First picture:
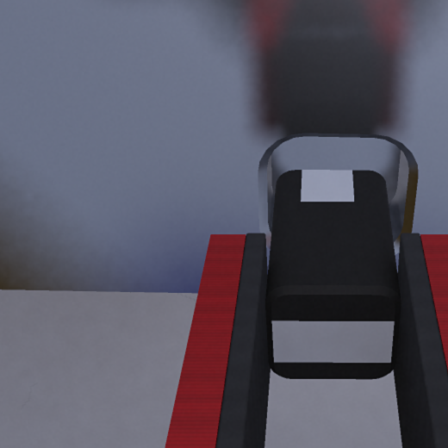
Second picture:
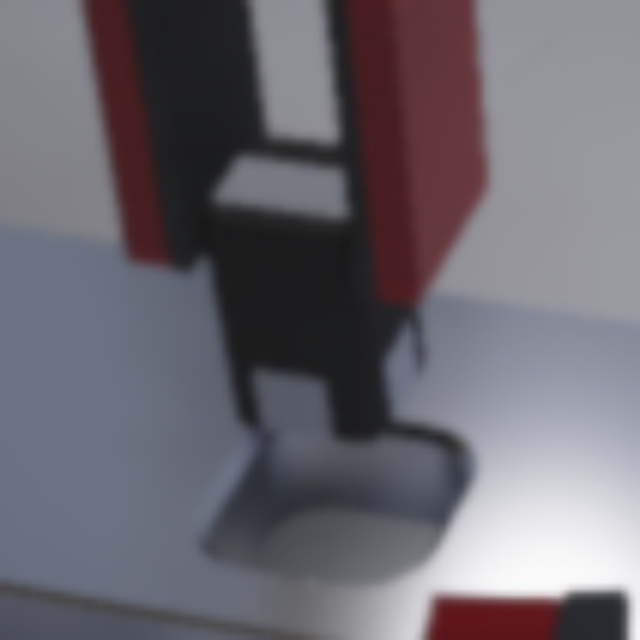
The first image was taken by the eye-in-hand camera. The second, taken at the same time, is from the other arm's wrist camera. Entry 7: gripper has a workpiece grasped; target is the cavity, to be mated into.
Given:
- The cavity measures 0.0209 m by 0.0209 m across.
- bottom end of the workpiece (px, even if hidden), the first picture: (330, 211)
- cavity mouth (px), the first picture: (337, 202)
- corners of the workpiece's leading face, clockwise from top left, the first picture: (280, 171), (381, 171), (376, 249), (283, 249)
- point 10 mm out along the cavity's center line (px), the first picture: (338, 243)
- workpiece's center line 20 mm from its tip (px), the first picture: (332, 316)
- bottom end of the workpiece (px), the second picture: (333, 390)
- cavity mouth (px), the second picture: (337, 494)
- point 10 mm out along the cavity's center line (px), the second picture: (325, 410)
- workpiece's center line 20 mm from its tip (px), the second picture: (305, 216)
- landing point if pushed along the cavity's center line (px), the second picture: (342, 462)
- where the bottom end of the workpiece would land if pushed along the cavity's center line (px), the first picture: (329, 177)

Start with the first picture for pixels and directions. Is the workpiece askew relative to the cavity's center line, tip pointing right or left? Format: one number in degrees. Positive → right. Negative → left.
0

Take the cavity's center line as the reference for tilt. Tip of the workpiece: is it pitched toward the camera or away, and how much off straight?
Toward, 2°

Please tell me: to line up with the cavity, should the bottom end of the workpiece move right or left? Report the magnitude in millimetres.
right, 1 mm

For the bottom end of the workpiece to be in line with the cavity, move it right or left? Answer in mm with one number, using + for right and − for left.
1

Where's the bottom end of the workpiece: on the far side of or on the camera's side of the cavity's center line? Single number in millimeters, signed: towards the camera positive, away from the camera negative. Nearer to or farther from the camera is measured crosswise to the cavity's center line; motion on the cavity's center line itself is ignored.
4

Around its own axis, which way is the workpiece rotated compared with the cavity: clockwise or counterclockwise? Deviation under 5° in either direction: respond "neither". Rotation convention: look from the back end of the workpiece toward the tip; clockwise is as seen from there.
neither
